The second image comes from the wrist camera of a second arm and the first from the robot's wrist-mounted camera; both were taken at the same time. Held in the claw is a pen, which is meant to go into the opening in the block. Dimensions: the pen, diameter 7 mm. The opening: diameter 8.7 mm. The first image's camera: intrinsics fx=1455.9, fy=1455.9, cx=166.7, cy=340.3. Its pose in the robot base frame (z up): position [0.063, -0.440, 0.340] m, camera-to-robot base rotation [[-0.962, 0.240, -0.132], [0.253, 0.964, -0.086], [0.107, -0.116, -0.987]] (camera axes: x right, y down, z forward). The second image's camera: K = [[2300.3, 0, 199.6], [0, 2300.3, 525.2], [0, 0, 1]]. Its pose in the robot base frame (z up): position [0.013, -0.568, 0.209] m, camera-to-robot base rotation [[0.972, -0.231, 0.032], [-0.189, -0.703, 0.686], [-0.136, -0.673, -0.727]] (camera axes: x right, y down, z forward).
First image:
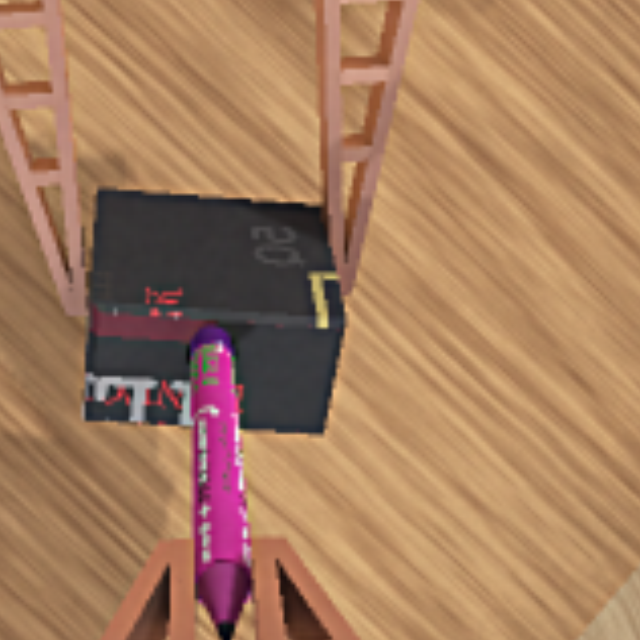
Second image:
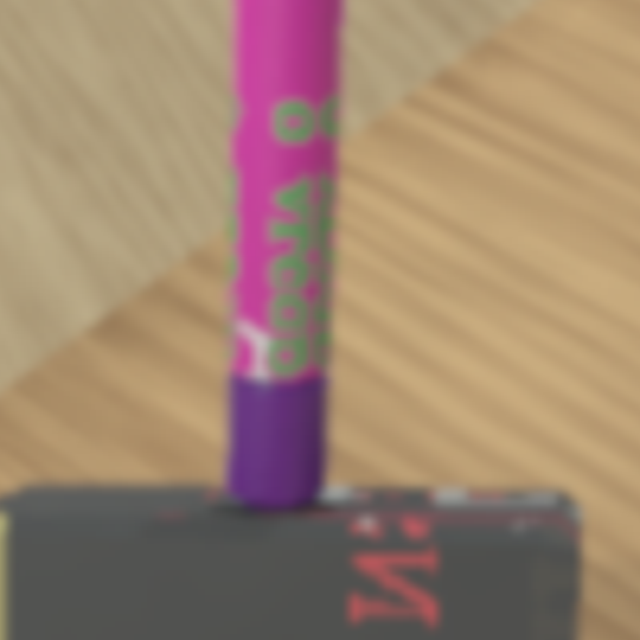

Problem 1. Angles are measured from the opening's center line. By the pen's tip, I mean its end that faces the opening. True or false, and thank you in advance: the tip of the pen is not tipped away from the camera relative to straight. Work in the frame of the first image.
False

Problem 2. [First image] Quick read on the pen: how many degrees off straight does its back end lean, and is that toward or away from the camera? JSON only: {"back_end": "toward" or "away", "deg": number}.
{"back_end": "toward", "deg": 15}

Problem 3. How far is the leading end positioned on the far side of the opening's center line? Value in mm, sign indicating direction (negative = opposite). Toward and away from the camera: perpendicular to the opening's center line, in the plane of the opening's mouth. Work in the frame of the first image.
-3

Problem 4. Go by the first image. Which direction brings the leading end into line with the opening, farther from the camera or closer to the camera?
Farther
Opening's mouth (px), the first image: (212, 353)
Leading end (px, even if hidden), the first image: (211, 343)
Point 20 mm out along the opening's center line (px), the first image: (218, 424)
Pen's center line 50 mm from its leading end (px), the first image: (217, 462)
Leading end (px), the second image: (275, 499)
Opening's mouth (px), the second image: (272, 507)
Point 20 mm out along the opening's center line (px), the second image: (273, 220)
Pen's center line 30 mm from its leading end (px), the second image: (287, 63)
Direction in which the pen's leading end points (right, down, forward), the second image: [-0.01, 0.93, 0.37]
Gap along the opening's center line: 1 mm
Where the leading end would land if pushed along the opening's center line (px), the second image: (275, 511)
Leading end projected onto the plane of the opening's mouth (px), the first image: (210, 341)

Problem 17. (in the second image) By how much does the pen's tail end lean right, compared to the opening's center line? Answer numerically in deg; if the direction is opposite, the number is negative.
+1
